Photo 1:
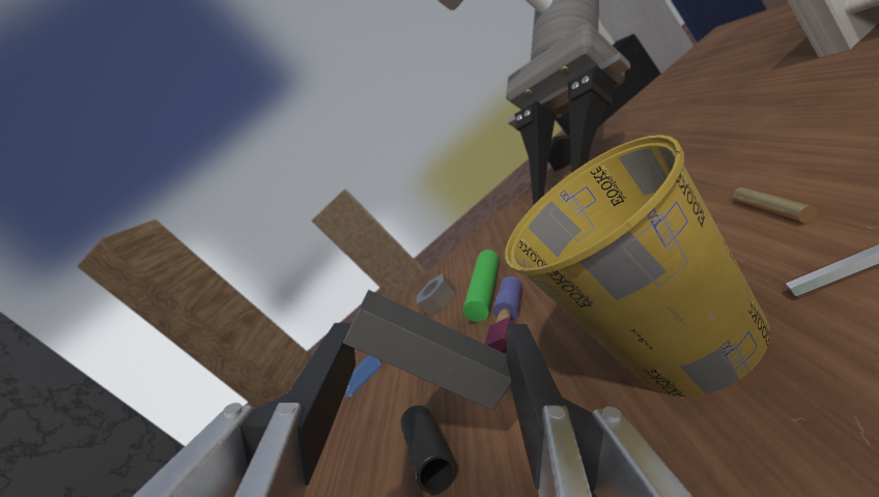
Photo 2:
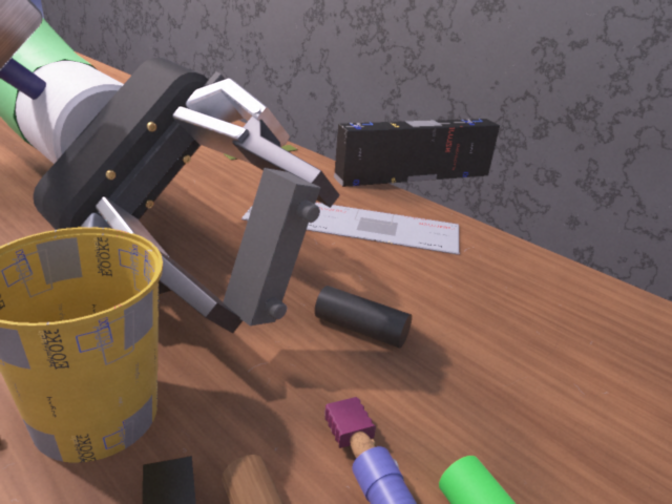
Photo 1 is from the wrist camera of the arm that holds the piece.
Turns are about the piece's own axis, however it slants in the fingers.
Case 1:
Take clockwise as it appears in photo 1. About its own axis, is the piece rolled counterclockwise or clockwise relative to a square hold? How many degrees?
clockwise, 28 degrees
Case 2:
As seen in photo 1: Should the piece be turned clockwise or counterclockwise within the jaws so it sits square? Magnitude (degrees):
counterclockwise, 28 degrees
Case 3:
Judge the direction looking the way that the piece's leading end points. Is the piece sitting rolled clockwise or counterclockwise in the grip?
clockwise
